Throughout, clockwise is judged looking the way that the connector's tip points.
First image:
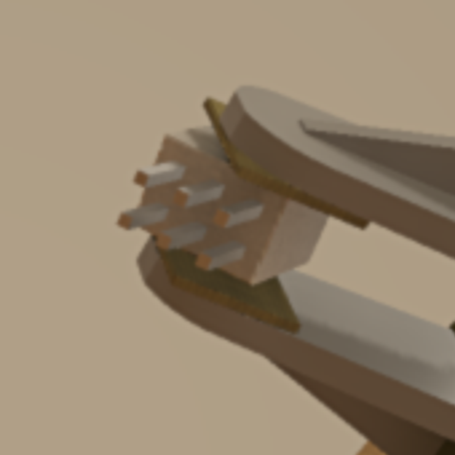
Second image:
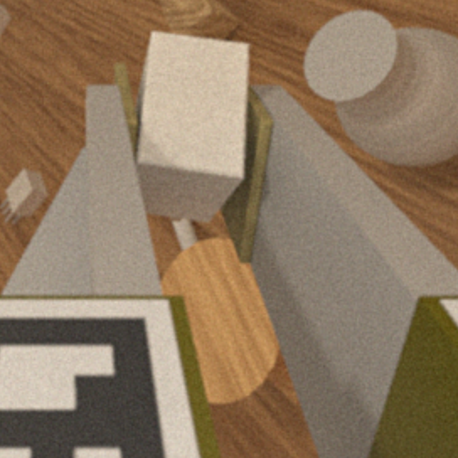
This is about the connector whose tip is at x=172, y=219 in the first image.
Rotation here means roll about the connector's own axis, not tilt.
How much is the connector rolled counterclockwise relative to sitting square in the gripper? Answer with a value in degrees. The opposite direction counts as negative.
-9.0
